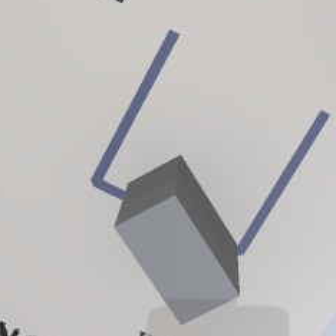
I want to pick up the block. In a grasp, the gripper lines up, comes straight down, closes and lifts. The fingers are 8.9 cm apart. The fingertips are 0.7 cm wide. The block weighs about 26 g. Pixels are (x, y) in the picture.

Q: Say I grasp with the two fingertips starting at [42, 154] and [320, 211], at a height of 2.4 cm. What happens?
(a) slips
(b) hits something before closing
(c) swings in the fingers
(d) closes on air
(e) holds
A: a
